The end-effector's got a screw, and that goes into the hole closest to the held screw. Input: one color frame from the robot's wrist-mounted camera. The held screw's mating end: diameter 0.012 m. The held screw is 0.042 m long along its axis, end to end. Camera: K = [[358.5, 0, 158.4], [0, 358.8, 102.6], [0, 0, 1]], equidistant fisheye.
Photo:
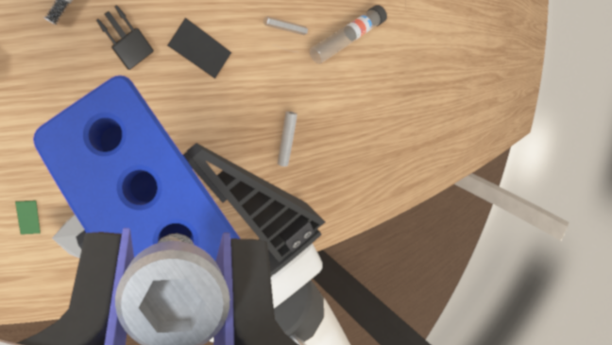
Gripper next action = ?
It's lined up and straight, so guide it straight in.
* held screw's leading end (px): x=175, y=254
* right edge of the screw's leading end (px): x=196, y=254
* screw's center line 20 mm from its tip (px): x=174, y=272
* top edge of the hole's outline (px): x=175, y=223
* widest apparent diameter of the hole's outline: 37 px
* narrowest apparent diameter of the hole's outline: 35 px
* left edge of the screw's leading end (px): x=154, y=254
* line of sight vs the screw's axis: 12°
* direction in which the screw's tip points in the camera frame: [0.06, 0.21, 0.98]

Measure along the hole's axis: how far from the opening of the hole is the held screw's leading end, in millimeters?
Hard to tell when looking along the axis: about 14 to 28 mm. A side view would settle it.
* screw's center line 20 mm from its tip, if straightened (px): x=174, y=272
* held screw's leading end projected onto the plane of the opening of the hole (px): x=176, y=241
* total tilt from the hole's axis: 0°
